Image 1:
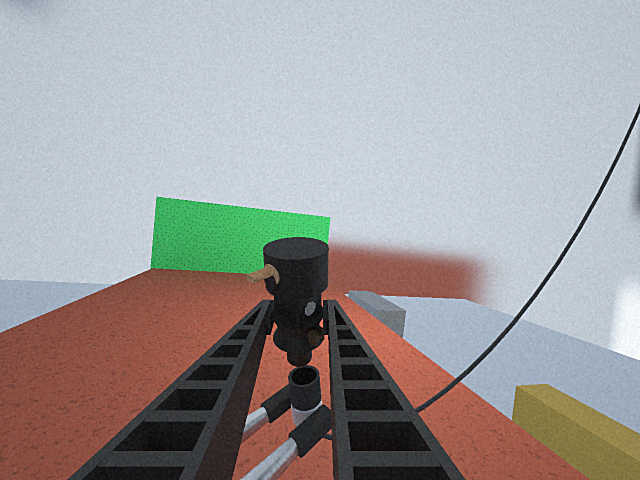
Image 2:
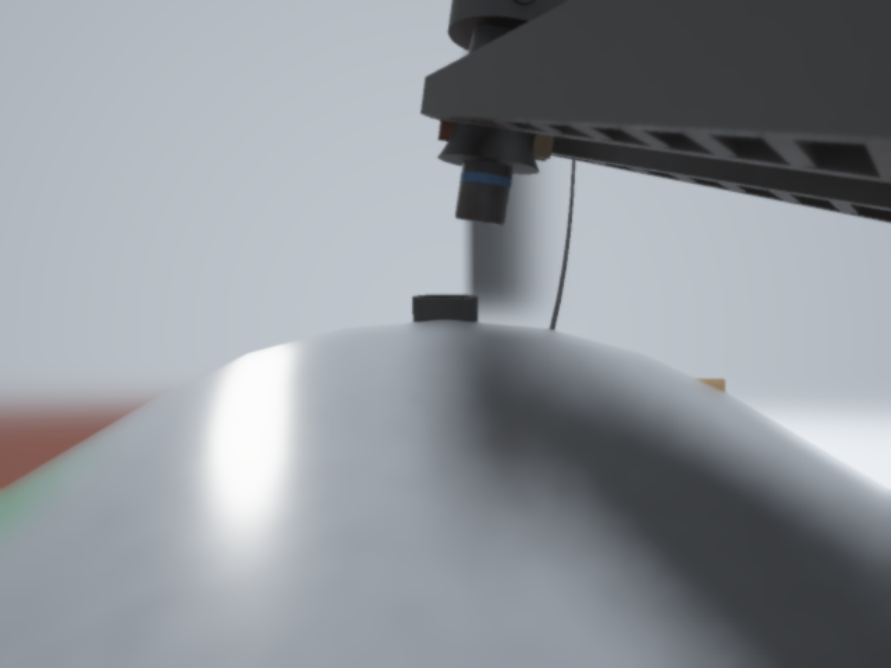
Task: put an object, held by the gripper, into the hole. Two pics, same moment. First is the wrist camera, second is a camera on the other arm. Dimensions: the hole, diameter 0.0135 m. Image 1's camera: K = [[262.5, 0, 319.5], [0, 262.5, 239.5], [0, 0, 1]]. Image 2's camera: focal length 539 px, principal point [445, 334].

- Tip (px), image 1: [299, 357]
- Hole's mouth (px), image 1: [303, 375]
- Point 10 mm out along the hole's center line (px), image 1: [302, 358]
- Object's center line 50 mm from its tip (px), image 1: [296, 261]
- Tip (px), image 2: [479, 222]
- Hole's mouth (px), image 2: [445, 296]
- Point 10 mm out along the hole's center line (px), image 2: [445, 256]
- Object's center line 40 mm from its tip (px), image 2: [507, 40]
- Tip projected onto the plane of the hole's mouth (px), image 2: [478, 298]
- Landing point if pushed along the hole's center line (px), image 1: [302, 390]
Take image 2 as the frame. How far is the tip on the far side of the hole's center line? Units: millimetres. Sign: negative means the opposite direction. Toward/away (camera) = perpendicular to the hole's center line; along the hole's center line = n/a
-7.1
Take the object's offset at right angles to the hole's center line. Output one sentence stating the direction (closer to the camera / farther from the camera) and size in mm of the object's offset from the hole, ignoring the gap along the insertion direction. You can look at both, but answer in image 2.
The object is 7.1 mm closer to the camera.
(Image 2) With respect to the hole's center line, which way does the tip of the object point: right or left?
Left
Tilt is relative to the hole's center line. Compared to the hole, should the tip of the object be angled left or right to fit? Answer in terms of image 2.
Right.
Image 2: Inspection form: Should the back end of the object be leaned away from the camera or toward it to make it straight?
The back end should be leaned 2° away from the camera.
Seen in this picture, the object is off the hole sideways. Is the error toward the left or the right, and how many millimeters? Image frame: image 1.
Toward the left, 1.3 mm
